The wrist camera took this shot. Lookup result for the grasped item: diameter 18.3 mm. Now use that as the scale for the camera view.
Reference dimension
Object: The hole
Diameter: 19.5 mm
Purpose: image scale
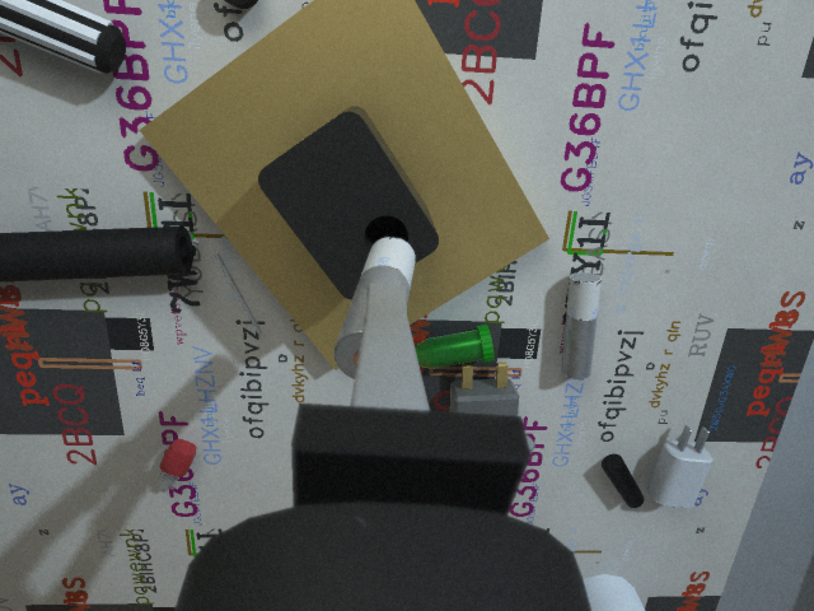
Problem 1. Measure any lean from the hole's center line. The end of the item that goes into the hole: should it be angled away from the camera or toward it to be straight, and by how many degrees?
Away from the camera, 8.7°

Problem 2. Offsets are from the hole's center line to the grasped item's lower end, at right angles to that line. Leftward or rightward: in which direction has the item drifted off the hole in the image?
Rightward

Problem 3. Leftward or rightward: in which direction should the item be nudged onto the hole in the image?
Leftward

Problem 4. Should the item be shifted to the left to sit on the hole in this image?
Yes

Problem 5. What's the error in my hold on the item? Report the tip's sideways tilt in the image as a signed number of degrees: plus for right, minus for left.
8.9°

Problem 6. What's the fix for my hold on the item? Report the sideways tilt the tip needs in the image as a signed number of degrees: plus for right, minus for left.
-8.9°
